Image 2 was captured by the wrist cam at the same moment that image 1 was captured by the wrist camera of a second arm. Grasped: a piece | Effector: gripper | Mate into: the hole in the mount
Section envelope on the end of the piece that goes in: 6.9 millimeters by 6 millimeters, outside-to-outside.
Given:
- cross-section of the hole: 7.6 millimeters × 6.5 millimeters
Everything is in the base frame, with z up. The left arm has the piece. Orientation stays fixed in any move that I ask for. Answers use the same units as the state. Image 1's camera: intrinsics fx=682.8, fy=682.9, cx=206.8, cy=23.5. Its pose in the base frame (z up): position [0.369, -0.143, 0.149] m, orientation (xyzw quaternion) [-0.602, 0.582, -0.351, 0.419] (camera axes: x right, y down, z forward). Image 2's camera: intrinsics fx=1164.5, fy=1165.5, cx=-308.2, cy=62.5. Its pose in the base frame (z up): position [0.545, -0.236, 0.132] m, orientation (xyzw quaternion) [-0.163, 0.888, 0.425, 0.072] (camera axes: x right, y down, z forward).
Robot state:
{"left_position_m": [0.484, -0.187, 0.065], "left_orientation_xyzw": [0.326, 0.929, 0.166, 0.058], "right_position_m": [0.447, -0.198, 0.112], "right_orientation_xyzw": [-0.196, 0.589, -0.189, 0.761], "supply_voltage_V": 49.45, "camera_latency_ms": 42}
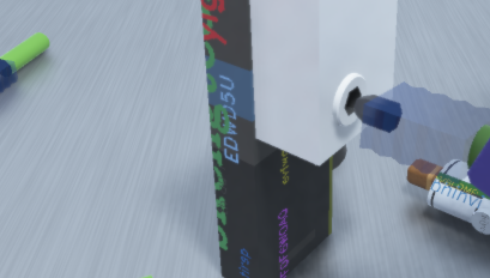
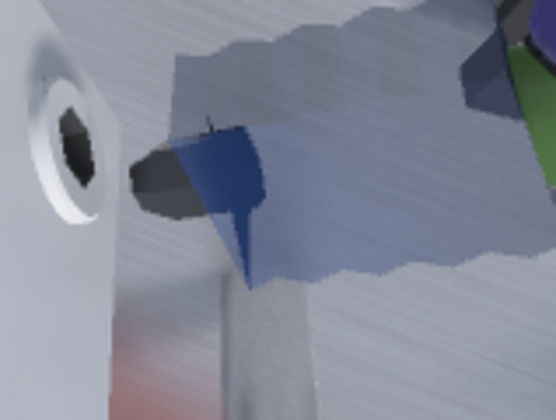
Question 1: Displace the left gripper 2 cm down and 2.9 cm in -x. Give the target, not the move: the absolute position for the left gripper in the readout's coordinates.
[0.455, -0.187, 0.045]
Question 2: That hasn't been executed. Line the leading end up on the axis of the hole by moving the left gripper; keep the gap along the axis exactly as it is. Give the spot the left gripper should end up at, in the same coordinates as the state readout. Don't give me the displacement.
[0.487, -0.189, 0.063]
